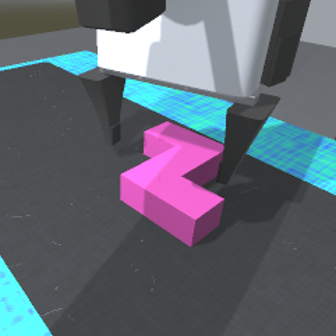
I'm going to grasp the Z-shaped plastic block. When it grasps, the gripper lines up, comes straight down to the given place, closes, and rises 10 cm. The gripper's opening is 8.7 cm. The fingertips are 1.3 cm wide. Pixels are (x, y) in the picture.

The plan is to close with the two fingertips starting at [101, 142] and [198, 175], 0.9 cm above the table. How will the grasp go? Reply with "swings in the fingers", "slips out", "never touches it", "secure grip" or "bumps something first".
bumps something first
